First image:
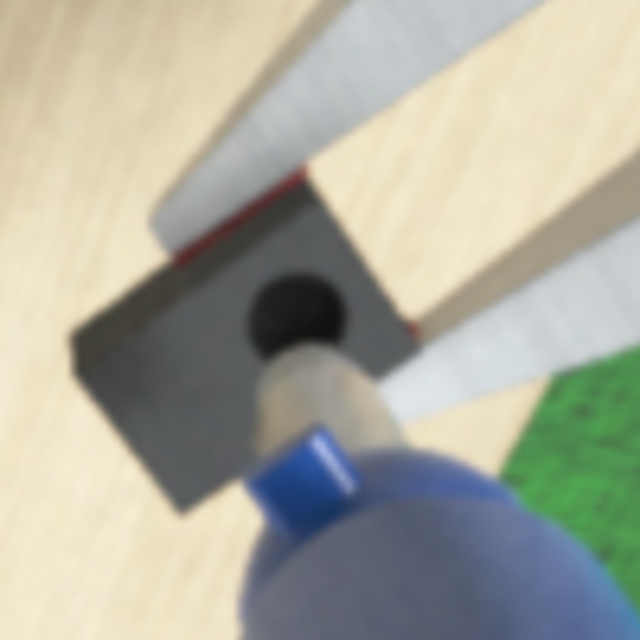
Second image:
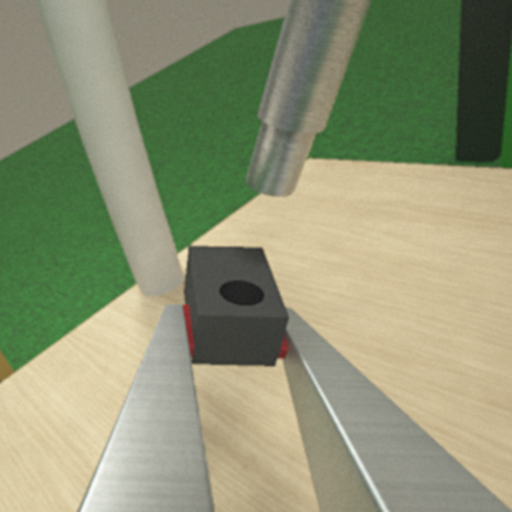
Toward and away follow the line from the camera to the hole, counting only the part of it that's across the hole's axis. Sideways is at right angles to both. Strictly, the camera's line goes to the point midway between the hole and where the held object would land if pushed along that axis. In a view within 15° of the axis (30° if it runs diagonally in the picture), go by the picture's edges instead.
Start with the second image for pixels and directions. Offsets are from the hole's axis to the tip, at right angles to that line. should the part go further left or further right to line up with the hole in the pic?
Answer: further left

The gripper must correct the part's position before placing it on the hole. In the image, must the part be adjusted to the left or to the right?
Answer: To the left

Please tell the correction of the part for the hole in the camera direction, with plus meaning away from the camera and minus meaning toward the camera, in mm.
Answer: -2 mm

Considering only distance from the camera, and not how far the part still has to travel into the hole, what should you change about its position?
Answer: Move it closer to the camera

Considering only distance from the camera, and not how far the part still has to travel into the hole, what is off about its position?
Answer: It is too far from the camera

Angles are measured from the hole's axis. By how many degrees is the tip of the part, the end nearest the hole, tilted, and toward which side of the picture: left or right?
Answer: 5.9° to the left

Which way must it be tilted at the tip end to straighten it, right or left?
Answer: right
